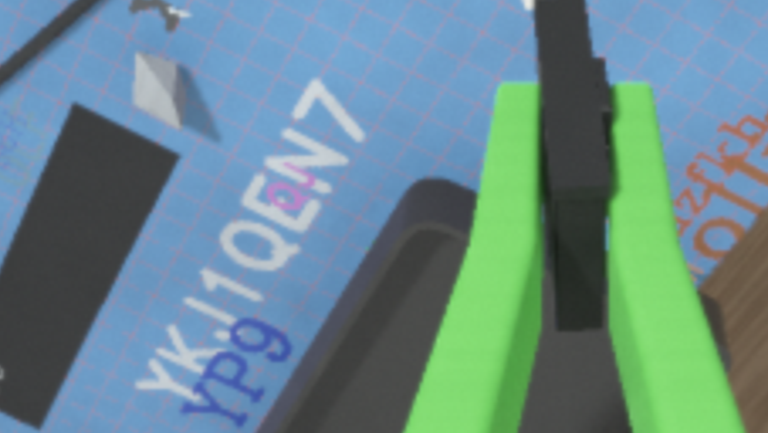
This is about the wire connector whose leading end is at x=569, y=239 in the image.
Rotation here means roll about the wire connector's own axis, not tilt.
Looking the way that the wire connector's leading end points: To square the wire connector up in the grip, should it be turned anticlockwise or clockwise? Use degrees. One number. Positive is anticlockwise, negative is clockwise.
-5
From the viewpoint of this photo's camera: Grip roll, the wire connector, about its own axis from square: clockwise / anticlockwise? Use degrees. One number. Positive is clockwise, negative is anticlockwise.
-5
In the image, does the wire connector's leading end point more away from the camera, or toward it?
Away
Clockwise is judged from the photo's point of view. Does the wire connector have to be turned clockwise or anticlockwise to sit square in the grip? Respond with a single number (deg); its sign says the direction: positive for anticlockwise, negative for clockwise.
-5
